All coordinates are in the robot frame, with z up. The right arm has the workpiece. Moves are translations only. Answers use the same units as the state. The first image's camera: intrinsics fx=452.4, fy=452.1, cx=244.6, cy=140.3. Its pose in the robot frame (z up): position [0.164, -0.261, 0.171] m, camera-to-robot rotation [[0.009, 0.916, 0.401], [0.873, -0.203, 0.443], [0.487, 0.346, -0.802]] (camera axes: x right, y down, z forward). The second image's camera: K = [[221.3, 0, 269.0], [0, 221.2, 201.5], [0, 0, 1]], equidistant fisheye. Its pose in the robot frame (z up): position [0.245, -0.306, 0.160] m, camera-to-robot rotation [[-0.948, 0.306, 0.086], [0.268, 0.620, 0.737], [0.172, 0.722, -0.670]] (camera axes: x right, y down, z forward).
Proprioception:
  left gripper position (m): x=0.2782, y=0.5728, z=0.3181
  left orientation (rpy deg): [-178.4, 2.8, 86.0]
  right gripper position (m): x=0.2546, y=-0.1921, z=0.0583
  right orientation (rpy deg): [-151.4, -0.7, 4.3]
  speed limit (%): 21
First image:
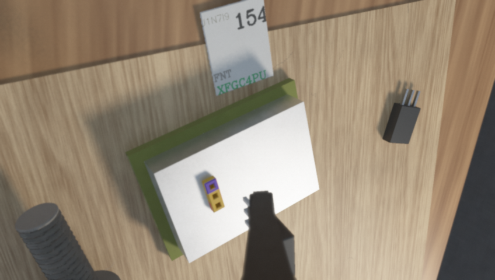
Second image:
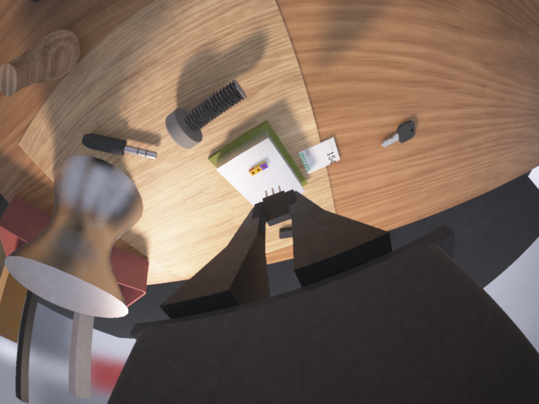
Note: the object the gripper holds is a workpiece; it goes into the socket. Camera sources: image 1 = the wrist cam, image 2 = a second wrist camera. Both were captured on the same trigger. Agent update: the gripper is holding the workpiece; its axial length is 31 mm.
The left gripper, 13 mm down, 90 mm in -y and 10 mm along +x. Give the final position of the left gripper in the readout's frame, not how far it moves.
x=0.2882, y=0.4828, z=0.3051
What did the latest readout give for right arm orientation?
[-151.4, -0.7, 4.3]
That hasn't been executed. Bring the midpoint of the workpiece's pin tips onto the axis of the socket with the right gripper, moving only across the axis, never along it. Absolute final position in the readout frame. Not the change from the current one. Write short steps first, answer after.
Now at x=0.2546, y=-0.1921, z=0.0583
Move by x=0.0069, y=-0.0005, z=0.0000
x: 0.2546 + 0.0069 = 0.2615
y: -0.1921 - 0.0005 = -0.1926
z: 0.0583 + 0.0000 = 0.0583
Answer: x=0.2615, y=-0.1926, z=0.0583
